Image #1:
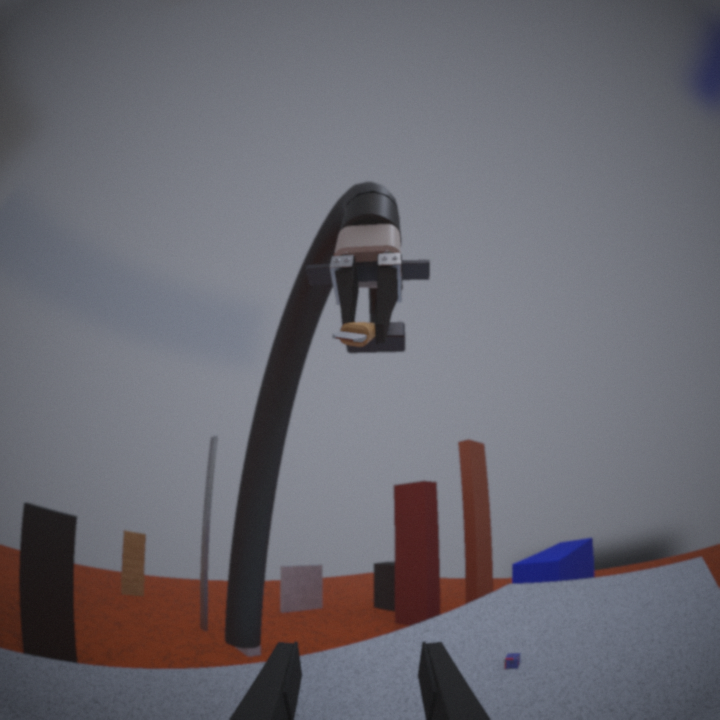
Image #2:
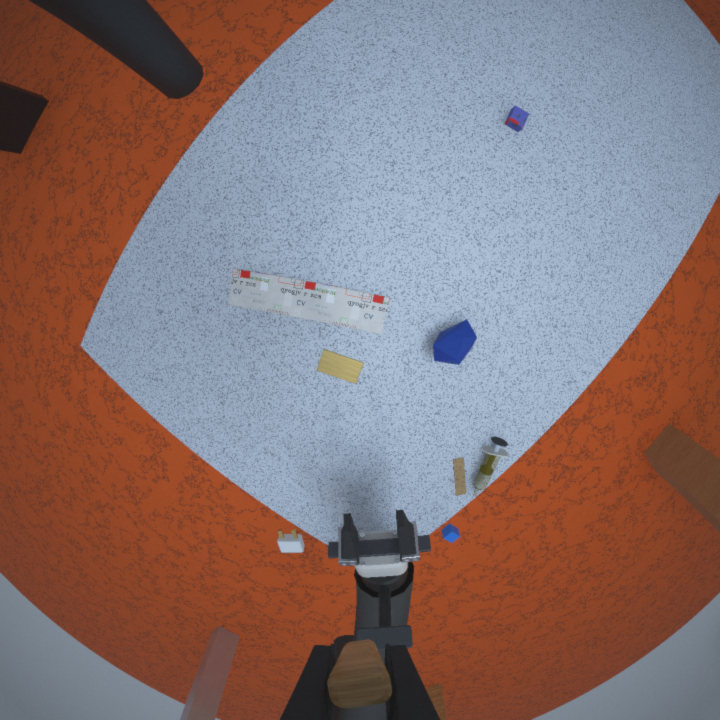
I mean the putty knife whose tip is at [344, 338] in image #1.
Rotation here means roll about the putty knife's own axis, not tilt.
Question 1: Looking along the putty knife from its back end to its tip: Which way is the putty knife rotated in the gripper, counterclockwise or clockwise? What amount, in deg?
9.6° counterclockwise
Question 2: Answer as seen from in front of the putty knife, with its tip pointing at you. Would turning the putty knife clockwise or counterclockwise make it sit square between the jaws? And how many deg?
9.6° counterclockwise
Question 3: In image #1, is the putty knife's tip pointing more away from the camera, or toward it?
toward
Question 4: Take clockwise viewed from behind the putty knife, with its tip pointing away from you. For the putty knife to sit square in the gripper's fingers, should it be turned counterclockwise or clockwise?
clockwise
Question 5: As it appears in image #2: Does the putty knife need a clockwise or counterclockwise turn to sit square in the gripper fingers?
clockwise
